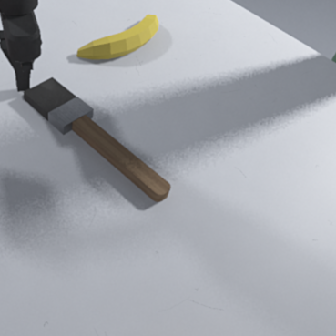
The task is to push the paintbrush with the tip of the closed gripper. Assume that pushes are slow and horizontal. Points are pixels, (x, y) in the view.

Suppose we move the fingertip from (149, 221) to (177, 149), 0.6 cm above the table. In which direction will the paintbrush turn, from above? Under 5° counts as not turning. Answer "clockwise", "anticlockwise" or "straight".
anticlockwise
